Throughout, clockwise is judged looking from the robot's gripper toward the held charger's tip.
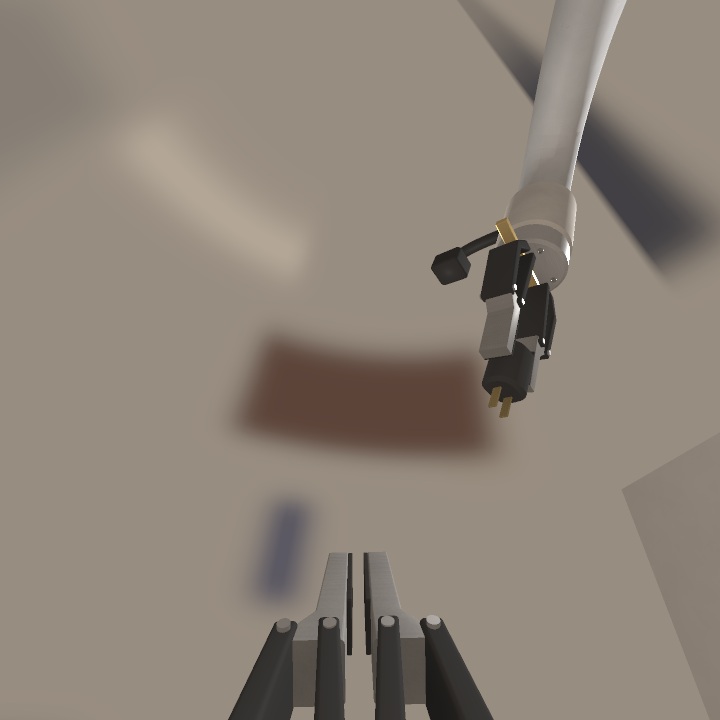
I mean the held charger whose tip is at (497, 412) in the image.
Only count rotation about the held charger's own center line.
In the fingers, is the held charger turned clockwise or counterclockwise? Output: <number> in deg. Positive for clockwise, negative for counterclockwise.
+13
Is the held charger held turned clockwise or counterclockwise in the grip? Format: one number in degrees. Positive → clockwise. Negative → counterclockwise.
+13
